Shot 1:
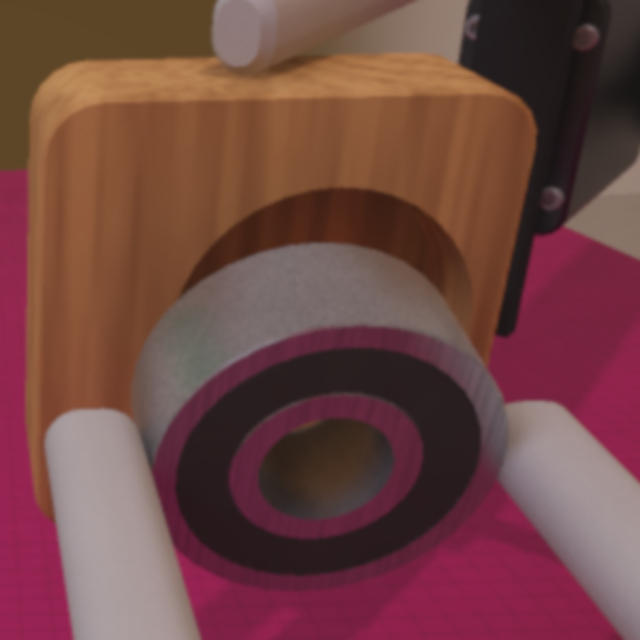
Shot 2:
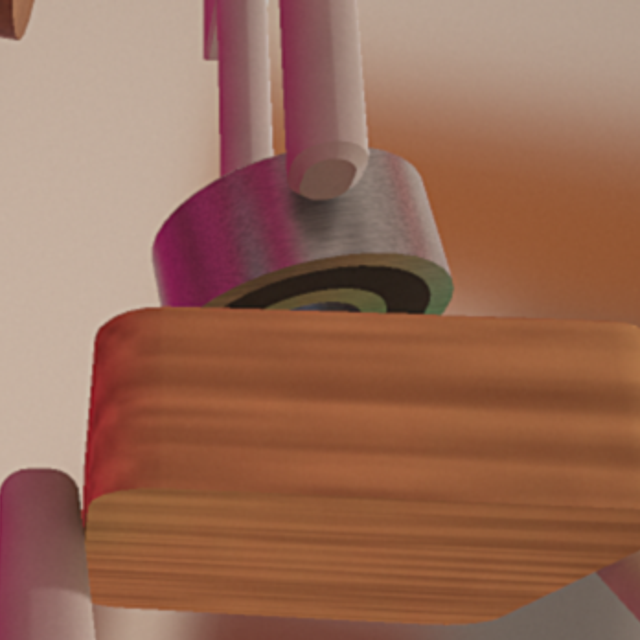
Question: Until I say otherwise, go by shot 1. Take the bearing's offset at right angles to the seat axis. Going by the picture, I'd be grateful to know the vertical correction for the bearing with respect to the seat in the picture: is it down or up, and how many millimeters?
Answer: Up, 1.0 mm
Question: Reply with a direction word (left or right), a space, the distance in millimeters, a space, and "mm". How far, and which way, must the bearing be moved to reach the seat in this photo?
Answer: right 7.7 mm
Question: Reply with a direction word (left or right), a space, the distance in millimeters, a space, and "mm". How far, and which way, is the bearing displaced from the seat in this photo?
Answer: left 7.7 mm
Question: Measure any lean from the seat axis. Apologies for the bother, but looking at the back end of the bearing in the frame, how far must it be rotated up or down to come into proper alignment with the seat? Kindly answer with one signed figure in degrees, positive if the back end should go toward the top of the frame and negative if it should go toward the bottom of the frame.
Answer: +10.1°
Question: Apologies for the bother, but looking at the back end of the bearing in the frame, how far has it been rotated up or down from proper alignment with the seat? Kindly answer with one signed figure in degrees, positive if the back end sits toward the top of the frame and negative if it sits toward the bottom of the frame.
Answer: -10.1°
